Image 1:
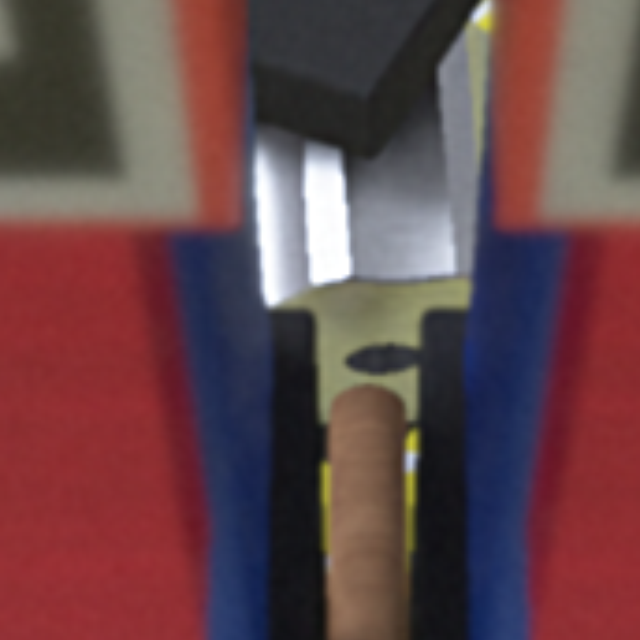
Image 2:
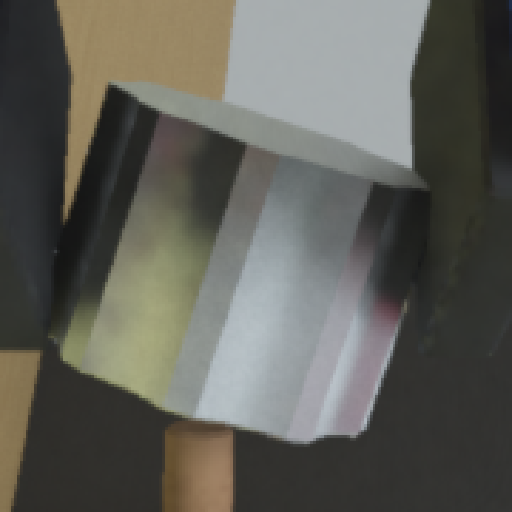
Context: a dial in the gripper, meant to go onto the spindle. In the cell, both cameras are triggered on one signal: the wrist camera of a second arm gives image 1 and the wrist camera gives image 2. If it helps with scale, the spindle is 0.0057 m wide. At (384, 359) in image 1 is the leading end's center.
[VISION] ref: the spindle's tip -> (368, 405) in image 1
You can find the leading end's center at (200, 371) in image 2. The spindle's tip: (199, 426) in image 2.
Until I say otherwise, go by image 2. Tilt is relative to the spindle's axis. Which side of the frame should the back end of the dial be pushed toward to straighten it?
Left

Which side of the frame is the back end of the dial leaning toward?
Right

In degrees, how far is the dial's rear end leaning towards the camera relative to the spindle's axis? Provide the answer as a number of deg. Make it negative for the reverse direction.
+4

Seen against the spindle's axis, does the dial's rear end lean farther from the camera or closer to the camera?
closer

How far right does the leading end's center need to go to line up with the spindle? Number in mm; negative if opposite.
0

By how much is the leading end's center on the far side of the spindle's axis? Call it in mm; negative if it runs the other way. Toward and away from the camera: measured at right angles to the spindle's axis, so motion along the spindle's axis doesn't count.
+1

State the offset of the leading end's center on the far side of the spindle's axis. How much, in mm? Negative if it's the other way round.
+1

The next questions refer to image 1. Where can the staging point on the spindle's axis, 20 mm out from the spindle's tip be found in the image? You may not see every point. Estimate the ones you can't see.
(368, 207)

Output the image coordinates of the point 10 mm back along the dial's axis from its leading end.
(375, 238)

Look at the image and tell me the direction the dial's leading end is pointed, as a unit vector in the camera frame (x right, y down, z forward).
[0.07, 0.98, -0.20]

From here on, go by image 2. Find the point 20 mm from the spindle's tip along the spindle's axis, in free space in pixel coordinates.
(202, 186)

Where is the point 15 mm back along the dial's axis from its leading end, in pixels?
(255, 203)

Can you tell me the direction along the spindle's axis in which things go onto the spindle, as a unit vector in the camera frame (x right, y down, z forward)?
[-0.01, 1.00, 0.08]

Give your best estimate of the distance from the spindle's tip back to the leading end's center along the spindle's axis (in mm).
4

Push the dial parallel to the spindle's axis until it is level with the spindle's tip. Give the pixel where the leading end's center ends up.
(199, 423)

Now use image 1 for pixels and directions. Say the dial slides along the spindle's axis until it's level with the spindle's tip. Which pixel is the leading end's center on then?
(384, 405)
